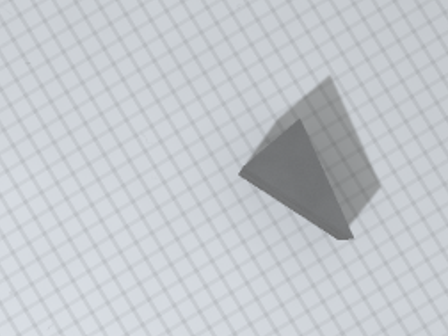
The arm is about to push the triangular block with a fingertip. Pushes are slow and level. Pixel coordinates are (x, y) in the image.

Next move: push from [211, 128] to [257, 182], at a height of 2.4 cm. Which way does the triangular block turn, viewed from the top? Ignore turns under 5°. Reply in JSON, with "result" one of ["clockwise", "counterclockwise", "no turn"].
{"result": "counterclockwise"}
